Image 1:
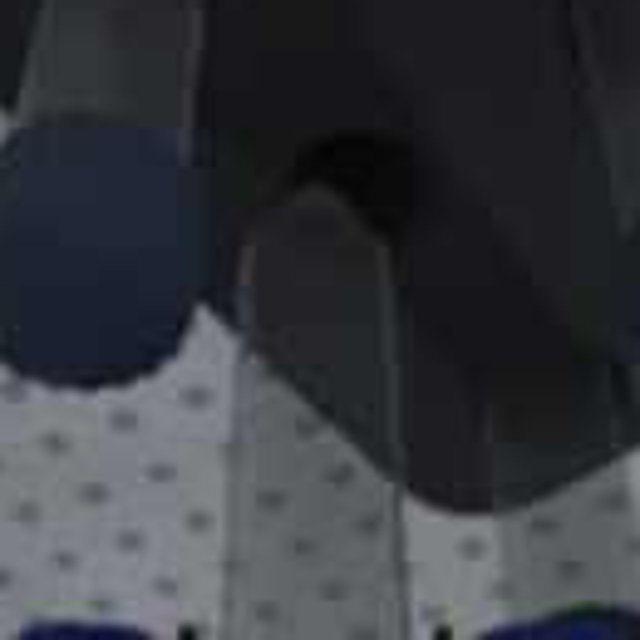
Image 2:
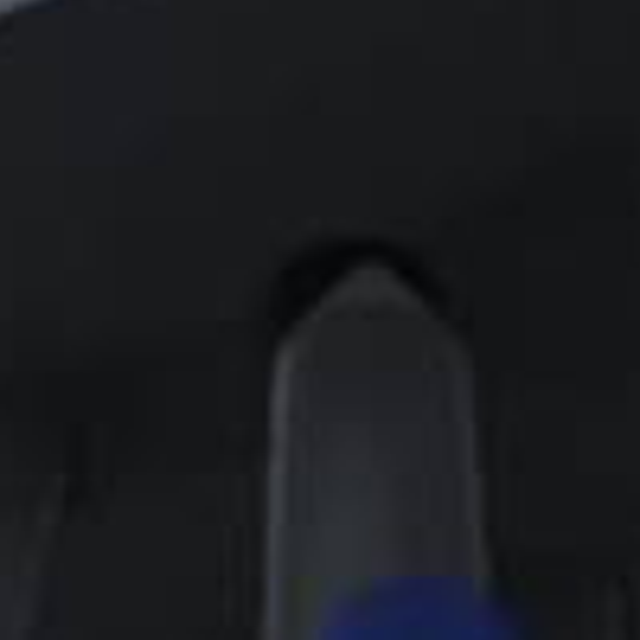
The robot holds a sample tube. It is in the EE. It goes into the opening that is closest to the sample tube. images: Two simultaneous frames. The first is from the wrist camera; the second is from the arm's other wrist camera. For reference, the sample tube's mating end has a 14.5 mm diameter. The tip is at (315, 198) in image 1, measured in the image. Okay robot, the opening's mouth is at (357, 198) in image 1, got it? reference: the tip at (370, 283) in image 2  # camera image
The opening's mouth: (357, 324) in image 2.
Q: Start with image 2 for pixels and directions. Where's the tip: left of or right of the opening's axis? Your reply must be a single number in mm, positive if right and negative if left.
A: 0.7

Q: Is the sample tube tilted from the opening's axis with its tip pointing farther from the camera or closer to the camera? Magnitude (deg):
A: 0°

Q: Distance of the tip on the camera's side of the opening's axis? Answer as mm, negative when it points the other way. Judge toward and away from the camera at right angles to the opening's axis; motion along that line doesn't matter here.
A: 4.3

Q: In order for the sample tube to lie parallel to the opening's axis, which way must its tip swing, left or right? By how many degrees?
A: Right, 4°

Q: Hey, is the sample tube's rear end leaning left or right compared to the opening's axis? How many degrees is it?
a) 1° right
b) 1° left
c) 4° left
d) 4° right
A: d

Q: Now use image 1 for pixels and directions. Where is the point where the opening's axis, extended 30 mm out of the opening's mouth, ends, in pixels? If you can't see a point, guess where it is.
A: (363, 392)

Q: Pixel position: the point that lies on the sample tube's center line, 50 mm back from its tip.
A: (315, 525)

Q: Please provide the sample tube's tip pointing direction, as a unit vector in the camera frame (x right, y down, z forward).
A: [0.00, -0.39, 0.92]

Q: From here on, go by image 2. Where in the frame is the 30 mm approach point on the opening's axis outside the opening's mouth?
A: (332, 555)

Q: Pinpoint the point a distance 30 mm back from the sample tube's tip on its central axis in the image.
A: (374, 517)

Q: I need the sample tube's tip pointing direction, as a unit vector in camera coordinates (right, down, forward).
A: [0.00, -0.39, 0.92]

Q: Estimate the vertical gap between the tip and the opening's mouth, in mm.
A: 0.3 mm

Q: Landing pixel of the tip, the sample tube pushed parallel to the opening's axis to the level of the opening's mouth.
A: (371, 281)

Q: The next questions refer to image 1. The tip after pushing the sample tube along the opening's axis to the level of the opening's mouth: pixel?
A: (315, 196)
